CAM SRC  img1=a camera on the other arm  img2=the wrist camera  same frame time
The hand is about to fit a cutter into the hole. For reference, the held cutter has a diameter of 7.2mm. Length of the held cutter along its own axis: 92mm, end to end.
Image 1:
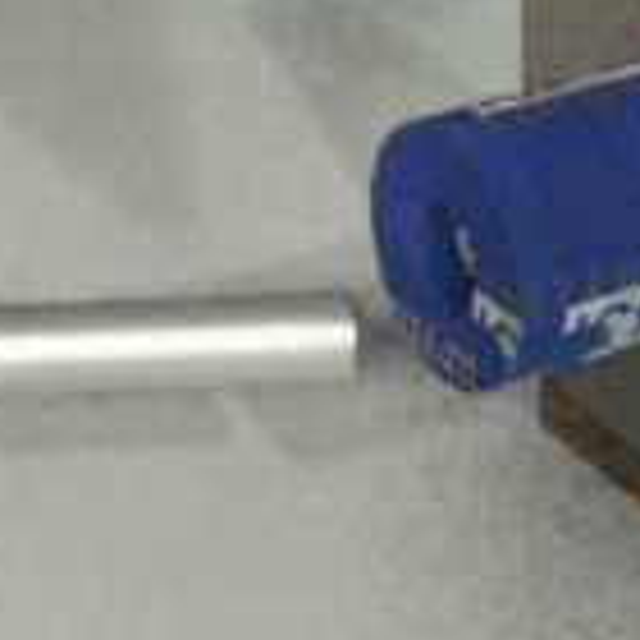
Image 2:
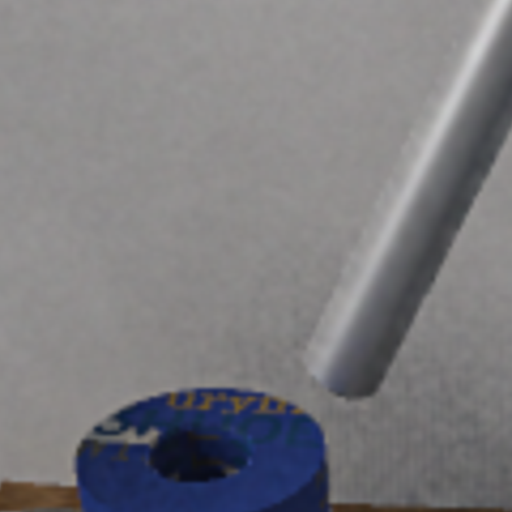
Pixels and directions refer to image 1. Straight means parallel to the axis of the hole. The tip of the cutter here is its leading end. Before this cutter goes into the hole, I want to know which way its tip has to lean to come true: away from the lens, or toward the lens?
Away from the lens
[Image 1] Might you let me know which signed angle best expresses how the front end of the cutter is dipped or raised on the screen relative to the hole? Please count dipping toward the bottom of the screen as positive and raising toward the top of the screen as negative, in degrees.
+14°
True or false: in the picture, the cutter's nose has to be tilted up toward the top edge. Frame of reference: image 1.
True
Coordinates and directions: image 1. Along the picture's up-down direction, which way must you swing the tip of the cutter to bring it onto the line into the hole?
Upward
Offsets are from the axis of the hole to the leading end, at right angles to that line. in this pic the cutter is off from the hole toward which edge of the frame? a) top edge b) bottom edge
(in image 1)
b
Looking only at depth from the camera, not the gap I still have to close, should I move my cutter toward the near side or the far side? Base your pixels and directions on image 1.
Toward the near side.
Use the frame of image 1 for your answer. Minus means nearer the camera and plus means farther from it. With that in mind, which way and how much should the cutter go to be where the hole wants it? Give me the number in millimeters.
-14.4 mm
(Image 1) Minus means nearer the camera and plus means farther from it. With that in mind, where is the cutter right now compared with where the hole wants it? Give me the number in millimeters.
+14.4 mm
